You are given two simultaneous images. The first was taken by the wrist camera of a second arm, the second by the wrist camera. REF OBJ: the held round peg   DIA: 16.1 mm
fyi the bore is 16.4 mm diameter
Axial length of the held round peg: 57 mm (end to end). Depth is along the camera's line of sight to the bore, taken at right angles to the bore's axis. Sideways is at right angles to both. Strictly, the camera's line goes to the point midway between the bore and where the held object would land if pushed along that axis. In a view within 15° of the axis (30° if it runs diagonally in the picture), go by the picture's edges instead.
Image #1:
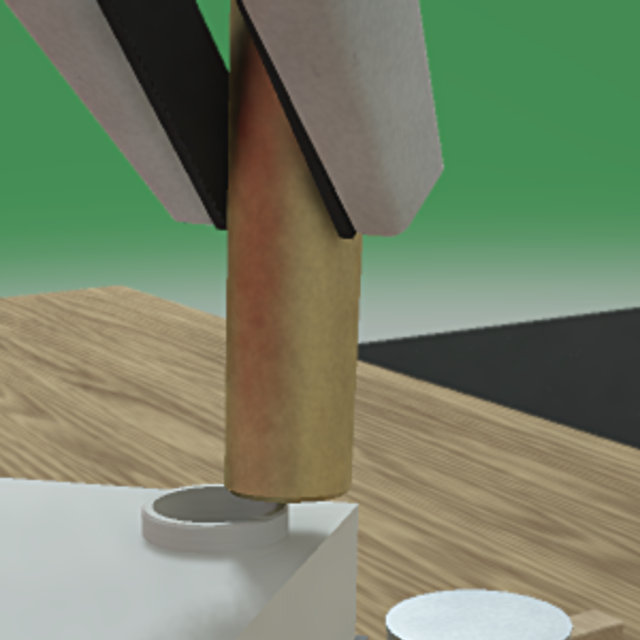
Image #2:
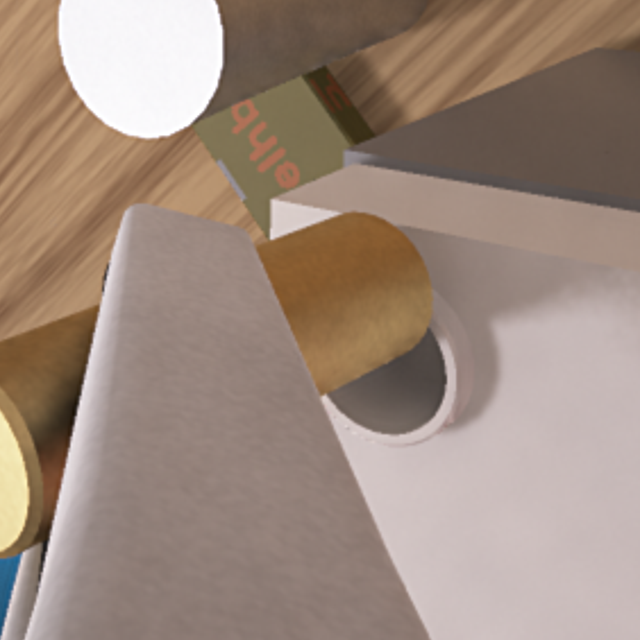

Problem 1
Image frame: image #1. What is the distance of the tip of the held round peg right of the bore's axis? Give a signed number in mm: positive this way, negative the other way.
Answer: 9.3

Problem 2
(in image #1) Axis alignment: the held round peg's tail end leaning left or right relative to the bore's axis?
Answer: right

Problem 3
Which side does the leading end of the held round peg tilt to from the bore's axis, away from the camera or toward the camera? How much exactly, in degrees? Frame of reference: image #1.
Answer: toward, 5°

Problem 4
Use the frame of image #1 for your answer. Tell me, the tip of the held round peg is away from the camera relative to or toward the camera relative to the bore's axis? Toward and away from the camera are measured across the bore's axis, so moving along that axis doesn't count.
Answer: toward
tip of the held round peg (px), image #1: [287, 491]
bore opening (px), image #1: [214, 503]
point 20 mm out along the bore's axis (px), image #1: [210, 346]
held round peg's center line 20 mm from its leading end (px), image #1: [292, 327]
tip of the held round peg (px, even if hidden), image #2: [370, 283]
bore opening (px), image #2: [376, 363]
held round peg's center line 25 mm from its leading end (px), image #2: [221, 349]
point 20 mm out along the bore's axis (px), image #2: [280, 426]
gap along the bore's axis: 2.3 mm
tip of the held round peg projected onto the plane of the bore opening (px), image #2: [380, 277]
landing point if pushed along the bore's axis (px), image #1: [287, 509]

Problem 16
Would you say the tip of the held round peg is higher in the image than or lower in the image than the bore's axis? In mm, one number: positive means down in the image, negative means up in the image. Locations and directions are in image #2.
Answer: -7.5
